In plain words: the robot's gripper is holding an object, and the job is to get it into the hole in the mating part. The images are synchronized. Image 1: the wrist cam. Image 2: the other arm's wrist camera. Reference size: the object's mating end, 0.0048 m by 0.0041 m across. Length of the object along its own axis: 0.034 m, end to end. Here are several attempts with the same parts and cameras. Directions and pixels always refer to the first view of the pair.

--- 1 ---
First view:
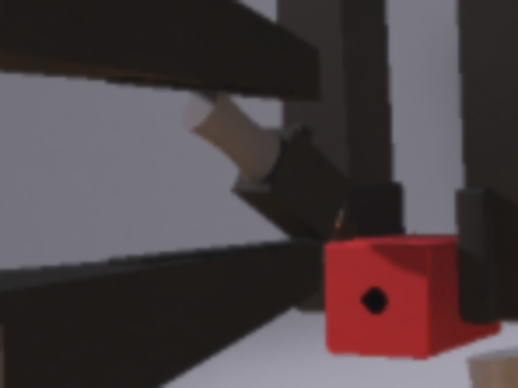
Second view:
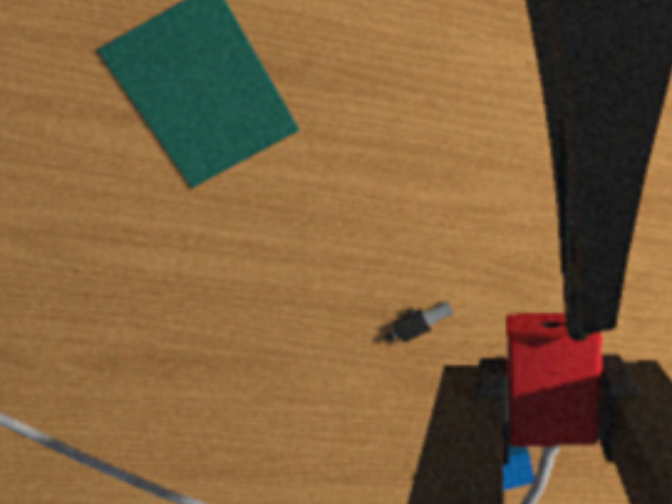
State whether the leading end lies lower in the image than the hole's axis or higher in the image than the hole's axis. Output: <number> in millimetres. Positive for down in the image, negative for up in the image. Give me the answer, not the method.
-11.4
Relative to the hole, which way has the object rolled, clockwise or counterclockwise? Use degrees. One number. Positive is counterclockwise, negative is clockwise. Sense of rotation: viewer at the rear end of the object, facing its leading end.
0
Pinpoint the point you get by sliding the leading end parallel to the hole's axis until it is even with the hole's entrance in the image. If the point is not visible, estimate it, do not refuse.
(351, 230)
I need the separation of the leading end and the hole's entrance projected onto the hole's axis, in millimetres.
1.5

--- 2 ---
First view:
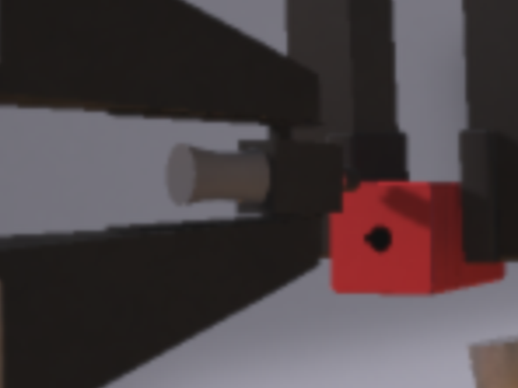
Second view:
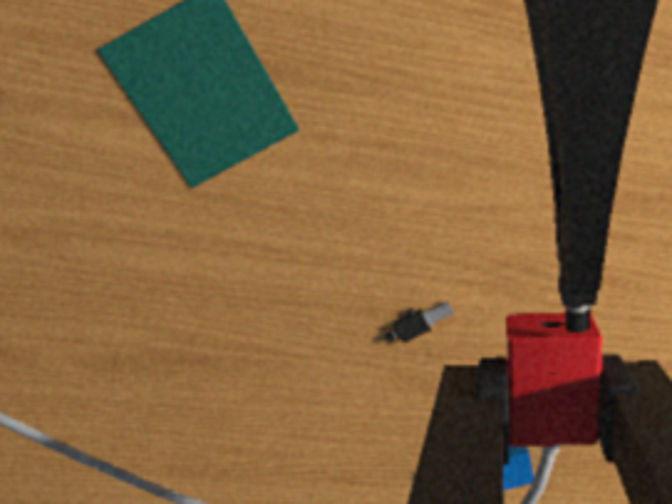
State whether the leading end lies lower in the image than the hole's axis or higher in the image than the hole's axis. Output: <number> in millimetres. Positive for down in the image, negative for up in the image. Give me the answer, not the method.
-9.5
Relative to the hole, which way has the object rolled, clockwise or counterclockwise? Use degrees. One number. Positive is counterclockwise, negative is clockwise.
0
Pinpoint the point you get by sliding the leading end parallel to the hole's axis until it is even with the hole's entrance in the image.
(358, 179)
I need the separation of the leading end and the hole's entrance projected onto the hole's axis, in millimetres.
1.9

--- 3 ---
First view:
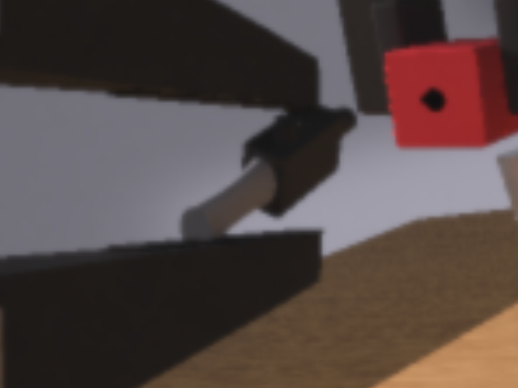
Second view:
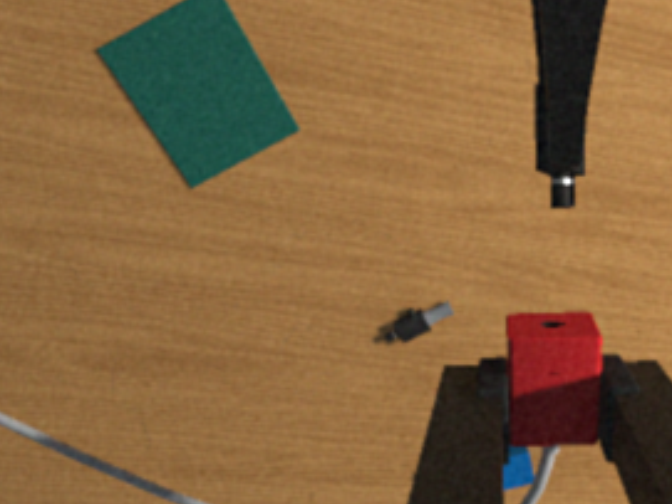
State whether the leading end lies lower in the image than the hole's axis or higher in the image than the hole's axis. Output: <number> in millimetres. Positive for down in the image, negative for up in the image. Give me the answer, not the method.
-1.4
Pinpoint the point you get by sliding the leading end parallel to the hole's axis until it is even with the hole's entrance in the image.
(426, 94)
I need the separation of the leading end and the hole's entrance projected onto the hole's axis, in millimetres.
23.6

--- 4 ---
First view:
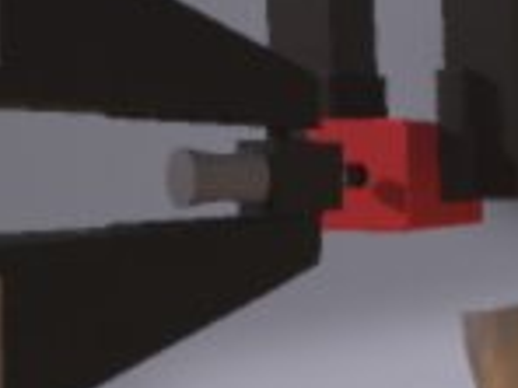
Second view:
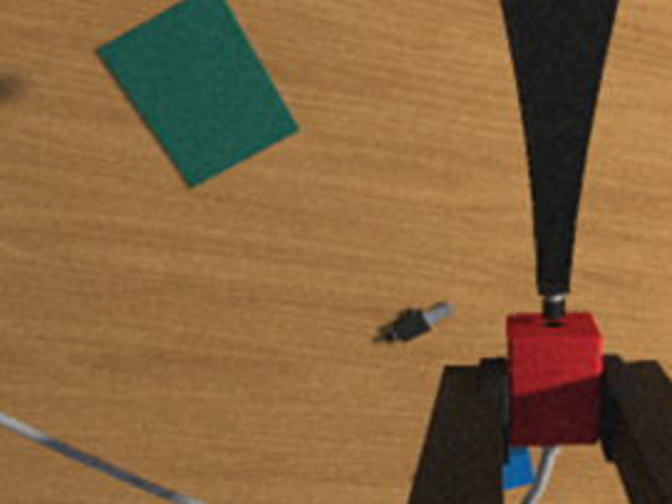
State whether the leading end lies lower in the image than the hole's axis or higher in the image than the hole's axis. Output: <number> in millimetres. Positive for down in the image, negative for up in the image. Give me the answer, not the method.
0.0
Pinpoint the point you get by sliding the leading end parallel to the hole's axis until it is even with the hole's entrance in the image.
(356, 175)
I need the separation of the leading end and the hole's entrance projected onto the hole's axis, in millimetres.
1.4

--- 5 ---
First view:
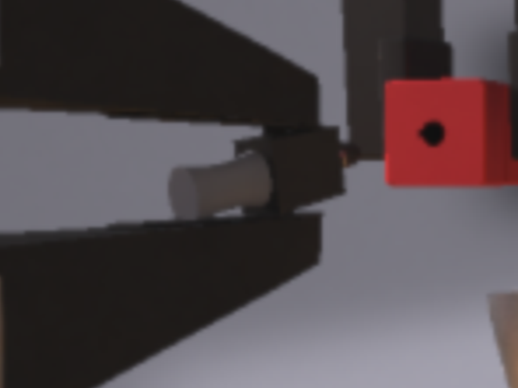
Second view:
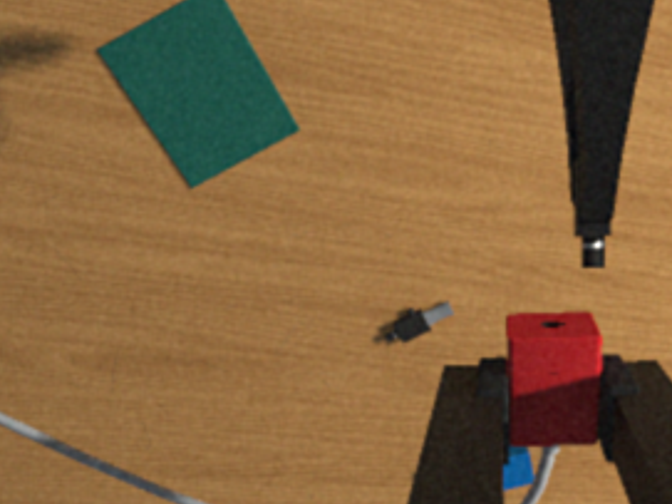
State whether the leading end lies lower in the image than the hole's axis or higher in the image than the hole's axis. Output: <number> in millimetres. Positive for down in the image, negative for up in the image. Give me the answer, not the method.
3.8
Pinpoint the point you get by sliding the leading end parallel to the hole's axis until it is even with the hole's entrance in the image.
(389, 154)
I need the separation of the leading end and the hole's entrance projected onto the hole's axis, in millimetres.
10.8
